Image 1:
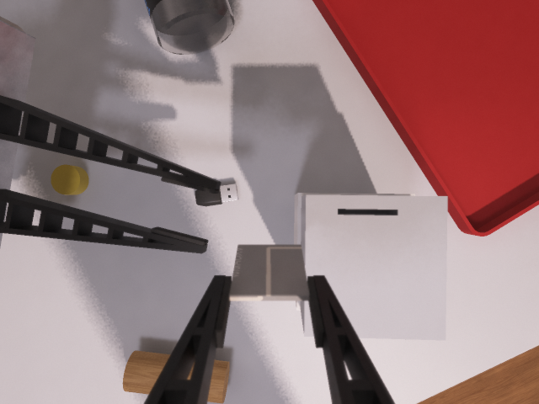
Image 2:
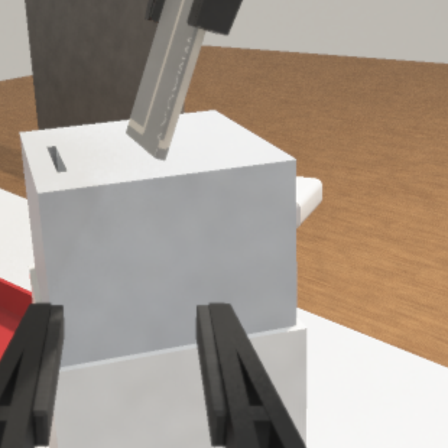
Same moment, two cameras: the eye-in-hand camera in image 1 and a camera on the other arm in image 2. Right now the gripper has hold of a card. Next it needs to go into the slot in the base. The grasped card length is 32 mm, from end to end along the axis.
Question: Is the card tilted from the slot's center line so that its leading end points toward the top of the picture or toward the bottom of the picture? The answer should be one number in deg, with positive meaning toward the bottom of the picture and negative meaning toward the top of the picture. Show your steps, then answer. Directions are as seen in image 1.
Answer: Leading end at [269, 246]
30 mm back along its center line: [269, 294]
If it were straight, that would be at [265, 259]
The difference has a component of 36.6 px toward the bottom of the picture
At about 3.31 px/mm, that's 36.6 / 3.31 = 11.1 mm
Its tail end leans asin(11.1 / 30) = 22° that way, so its leading end points toward the top of the picture
Answer: -22

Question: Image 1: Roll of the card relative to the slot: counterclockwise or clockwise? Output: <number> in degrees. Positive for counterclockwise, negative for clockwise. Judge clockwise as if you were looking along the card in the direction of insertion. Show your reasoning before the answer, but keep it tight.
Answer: Across its leading end, its midline runs from [237, 246] to [301, 246]
Matched to the slot, that would run from [237, 246] to [301, 246]
So it's rolled about 0°
Answer: 0

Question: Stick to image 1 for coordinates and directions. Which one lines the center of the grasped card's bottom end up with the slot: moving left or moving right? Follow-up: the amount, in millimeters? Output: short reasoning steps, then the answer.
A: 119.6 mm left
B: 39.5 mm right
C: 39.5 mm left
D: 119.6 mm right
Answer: Leading end at [269, 246], slot at [367, 212]
Gap along the axis ≈ 11.3 mm
Pushed straight in, it lands at [270, 243]
Its miss has a component of 97.1 px left
Scale that way ≈ 2.46 px/mm
Offset = 97.1 / 2.46 = 39.5 mm
Answer: B

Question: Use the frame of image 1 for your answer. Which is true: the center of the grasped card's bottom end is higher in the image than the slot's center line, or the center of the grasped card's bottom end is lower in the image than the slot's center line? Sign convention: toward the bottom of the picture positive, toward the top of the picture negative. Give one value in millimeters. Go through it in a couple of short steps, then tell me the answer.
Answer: Leading end at [269, 246], slot at [367, 212]
Gap along the axis ≈ 11.3 mm
Pushed straight in, it lands at [270, 243]
Its miss has a component of 31.5 px toward the bottom of the picture
Scale that way ≈ 2.44 px/mm
Offset = 31.5 / 2.44 = 12.9 mm
Answer: 12.9
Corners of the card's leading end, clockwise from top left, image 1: [237, 244], [301, 244], [300, 249], [238, 249]
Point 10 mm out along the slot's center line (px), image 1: [373, 212]
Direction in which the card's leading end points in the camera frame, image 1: [0.00, -0.37, 0.93]
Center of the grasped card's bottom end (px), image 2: [143, 146]
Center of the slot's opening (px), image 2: [56, 158]
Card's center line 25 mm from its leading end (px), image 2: [182, 19]
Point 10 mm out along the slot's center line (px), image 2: [52, 118]
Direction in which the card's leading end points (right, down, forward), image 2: [-0.29, 0.95, 0.15]
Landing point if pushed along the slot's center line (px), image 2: [147, 201]

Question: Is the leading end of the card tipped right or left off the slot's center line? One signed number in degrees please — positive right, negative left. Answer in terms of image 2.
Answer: -21

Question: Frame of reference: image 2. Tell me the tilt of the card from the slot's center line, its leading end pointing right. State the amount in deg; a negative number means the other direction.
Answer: -21

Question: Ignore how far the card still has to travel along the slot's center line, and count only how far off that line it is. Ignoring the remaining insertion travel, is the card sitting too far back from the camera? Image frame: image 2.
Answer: No.

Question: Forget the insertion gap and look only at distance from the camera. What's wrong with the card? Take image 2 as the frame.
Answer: Too close to the camera.
